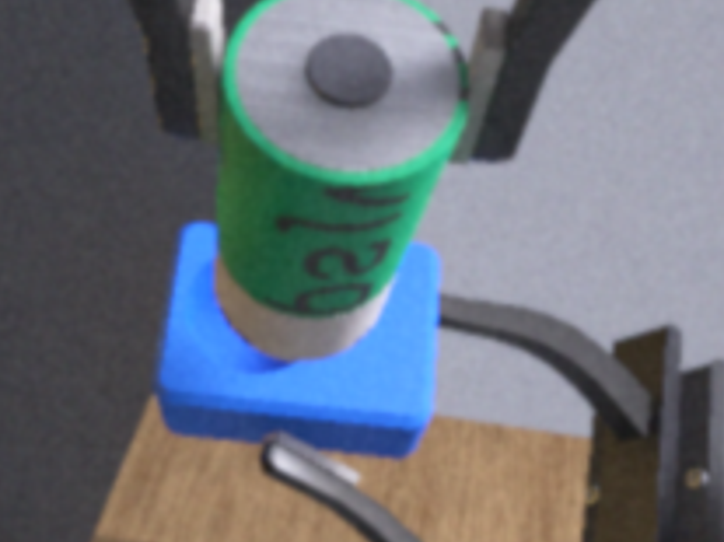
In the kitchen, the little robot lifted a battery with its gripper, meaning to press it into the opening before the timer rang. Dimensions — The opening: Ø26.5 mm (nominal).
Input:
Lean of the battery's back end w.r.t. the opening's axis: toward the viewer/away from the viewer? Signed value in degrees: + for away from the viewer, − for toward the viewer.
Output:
-2
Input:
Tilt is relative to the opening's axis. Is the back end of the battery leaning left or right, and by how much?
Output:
Right, 4°
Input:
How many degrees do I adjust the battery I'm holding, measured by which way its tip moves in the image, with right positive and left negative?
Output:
4°
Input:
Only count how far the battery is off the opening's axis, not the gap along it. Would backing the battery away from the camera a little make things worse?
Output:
No
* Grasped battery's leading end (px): (298, 283)
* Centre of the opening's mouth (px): (255, 307)
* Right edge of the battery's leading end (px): (383, 286)
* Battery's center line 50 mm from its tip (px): (347, 74)
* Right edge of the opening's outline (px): (327, 308)
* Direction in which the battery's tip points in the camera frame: [-0.04, 0.36, 0.93]
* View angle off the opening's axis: 26 degrees
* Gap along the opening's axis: 29.3 mm
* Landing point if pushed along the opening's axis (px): (293, 358)
